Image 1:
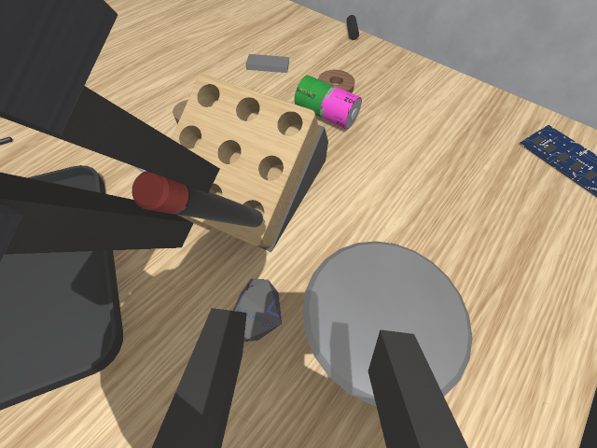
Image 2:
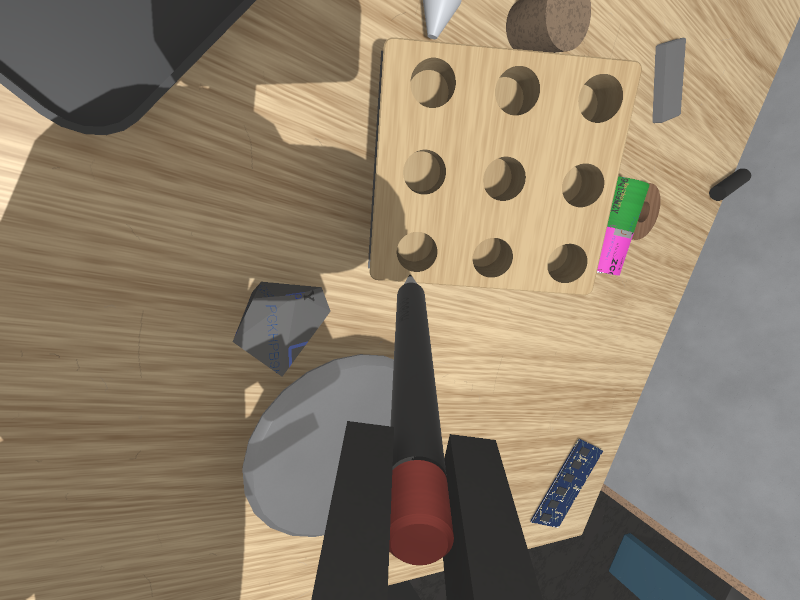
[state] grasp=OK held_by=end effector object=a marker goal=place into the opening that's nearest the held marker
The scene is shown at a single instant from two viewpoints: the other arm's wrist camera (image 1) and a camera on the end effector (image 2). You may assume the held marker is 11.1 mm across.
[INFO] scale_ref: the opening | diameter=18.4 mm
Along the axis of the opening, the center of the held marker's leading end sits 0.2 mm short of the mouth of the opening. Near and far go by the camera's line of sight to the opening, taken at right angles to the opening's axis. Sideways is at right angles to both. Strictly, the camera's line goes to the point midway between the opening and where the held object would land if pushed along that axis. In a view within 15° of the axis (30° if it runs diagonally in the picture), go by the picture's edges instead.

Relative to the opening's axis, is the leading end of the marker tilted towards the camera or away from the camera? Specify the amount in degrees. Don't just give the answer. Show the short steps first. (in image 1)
Leading end at [264, 221]
50 mm back along its center line: [242, 215]
If it were straight, that would be at [238, 210]
The difference has a component of 6.2 px towards the camera
At about 1.72 px/mm, that's 6.2 / 1.72 = 3.6 mm
Its back end leans asin(3.6 / 50) = 4° that way, so its leading end points away from the camera
Answer: away, 4 deg
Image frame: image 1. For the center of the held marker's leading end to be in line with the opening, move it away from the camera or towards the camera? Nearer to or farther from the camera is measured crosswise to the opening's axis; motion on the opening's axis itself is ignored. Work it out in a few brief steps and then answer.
Leading end at [264, 221], opening at [251, 212]
Gap along the axis ≈ 0.2 mm
Pushed straight in, it lands at [264, 221]
Its miss has a component of 14.8 px towards the camera
Scale that way ≈ 1.35 px/mm
Offset = 14.8 / 1.35 = 11.0 mm
Answer: away
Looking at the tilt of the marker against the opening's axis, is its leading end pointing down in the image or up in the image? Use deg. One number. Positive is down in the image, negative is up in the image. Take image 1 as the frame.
-2
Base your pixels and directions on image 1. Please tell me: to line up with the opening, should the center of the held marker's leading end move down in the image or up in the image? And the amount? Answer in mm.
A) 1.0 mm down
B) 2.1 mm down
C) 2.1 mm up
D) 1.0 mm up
C
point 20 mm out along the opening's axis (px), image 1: [241, 208]
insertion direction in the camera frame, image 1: [0.19, 0.10, 0.98]
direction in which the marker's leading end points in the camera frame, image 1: [0.14, 0.05, 0.99]
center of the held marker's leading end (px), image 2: [410, 275]
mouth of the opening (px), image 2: [417, 252]
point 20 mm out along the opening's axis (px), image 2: [420, 261]
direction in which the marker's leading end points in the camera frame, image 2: [0.02, -0.37, 0.93]
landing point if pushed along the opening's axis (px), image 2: [410, 275]
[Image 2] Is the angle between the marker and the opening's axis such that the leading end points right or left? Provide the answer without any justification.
right
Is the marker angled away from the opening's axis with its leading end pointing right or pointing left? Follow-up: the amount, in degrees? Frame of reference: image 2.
right, 2 deg
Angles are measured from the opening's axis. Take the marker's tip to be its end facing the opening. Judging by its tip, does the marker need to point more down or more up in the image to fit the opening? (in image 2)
down
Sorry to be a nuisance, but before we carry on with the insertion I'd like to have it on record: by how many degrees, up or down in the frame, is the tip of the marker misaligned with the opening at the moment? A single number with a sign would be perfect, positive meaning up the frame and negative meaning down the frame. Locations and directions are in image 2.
+4°
